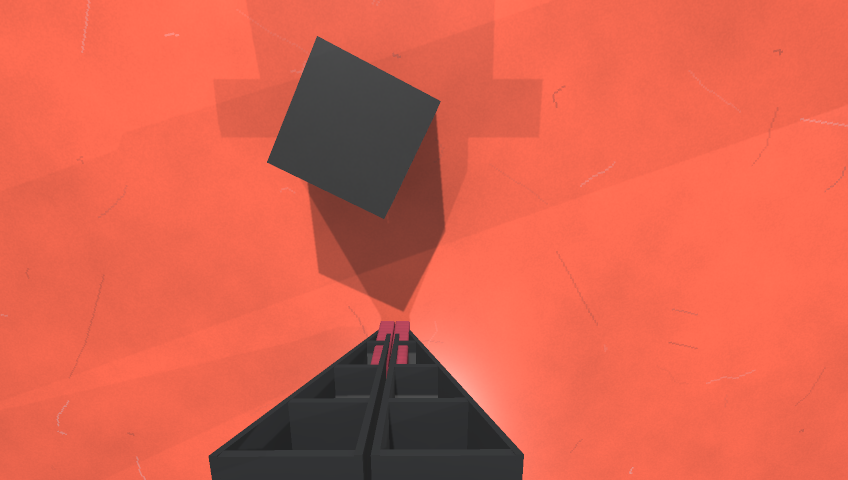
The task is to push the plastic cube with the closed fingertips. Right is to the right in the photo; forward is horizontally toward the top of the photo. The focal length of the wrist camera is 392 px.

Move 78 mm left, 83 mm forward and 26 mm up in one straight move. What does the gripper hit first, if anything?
Nothing

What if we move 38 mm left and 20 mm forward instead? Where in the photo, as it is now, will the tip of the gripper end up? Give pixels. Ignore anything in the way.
(290, 290)

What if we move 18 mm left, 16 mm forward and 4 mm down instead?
(347, 294)

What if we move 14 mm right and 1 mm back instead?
(433, 341)

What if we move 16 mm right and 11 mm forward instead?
(438, 311)
